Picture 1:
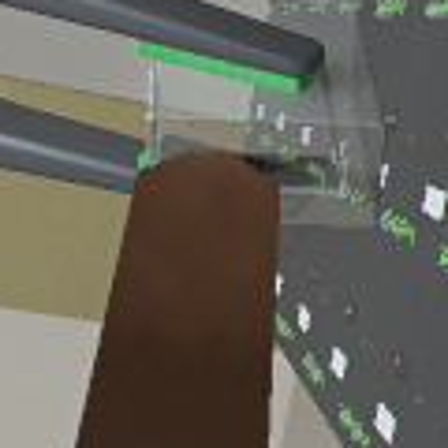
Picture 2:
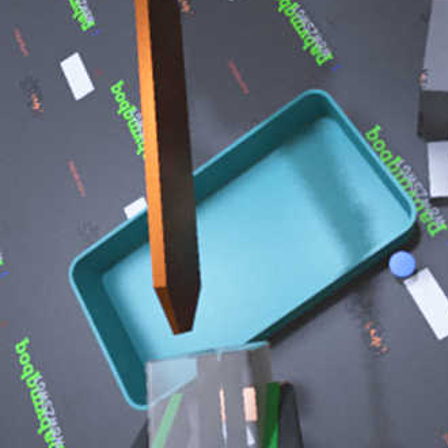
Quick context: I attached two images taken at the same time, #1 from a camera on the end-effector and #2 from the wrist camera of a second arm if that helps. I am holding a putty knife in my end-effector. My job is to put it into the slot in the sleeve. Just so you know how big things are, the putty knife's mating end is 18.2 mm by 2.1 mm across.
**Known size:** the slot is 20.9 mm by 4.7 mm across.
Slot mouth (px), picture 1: (266, 173)
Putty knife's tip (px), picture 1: (212, 156)
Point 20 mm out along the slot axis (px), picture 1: (272, 250)
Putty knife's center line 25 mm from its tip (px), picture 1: (199, 258)
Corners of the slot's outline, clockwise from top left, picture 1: (190, 155), (343, 160), (340, 191), (189, 186)
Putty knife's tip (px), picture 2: (183, 333)
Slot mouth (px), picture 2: (218, 349)
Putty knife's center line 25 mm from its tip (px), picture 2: (173, 192)
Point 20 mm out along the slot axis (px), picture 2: (210, 244)
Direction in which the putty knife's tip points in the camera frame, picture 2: [0.11, 0.99, -0.13]
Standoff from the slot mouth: 3.6 mm
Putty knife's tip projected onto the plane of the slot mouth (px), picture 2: (184, 354)
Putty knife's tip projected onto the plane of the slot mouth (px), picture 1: (212, 143)

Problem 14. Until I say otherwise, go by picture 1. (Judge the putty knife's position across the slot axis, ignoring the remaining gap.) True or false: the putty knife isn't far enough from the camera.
True

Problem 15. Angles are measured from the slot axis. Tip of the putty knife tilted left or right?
Right

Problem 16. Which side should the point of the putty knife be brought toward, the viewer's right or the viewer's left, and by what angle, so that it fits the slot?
The viewer's left, 4°

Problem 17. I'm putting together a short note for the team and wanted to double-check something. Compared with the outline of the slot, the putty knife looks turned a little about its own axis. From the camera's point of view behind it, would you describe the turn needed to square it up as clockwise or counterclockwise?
Counterclockwise

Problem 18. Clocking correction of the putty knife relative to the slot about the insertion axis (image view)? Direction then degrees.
CCW 4 deg

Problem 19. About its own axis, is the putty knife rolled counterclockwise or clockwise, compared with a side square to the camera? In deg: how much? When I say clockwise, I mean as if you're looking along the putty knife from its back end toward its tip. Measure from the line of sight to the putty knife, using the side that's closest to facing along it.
1° counterclockwise
